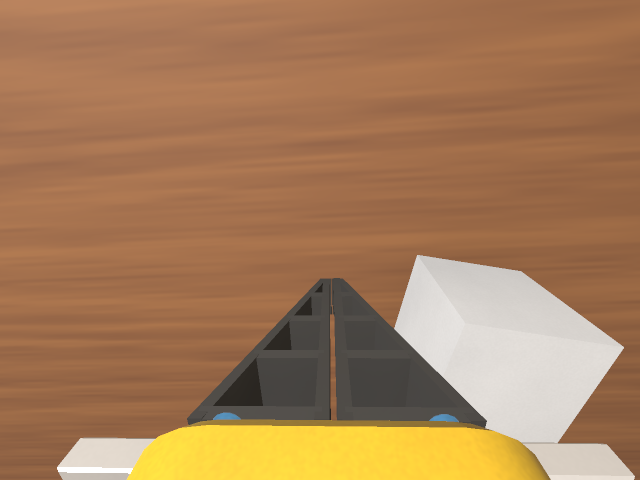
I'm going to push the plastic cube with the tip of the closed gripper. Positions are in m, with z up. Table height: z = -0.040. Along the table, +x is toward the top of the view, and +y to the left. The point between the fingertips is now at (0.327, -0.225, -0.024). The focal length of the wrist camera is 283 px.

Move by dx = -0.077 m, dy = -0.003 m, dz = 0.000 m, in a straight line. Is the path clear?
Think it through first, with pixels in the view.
Path of the gripper's tip: (331, 282) to (335, 410)
Height above the table: 0.016 m to 0.016 m
Nothing is in the way.
Answer: Yes

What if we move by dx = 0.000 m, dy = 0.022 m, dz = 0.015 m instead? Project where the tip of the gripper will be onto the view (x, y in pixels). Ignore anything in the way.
(274, 300)

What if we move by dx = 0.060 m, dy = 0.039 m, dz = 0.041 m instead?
(163, 135)

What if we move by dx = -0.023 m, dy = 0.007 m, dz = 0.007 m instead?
(314, 335)

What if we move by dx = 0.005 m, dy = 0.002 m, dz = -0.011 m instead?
(327, 260)
